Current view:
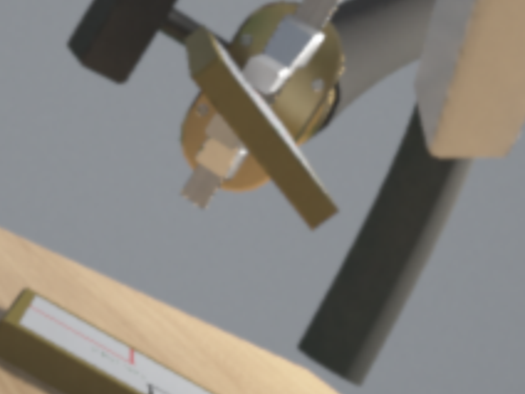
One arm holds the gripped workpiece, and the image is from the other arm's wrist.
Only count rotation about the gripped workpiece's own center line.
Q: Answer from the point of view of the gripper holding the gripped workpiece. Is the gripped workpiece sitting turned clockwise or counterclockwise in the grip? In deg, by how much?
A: counterclockwise, 20°
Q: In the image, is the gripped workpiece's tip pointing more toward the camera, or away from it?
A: toward
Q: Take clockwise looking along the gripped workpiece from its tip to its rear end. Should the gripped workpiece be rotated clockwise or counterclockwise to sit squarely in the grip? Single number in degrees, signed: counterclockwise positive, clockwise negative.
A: +20
